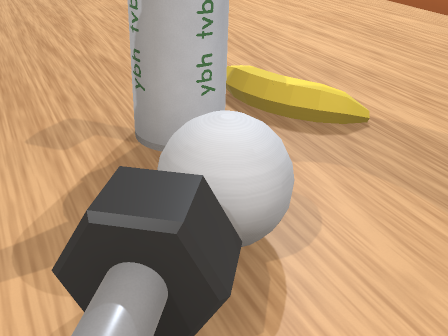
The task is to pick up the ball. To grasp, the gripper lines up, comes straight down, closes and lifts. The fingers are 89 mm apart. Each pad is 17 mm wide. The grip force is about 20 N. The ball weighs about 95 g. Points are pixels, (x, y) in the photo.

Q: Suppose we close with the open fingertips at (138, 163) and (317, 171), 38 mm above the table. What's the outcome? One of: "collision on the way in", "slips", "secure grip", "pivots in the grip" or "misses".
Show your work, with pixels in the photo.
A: Way in: clear.
The fingers overlap it by 29 mm from their tips.
Width at the pads: 66 mm
Once gripped, the pads press on it about 10° from head-on.
Weight: about 95 g
Center of mass: (225, 179), 4 mm horizontally from the middle of where it's gripped
The pads can hold that.
Answer: secure grip
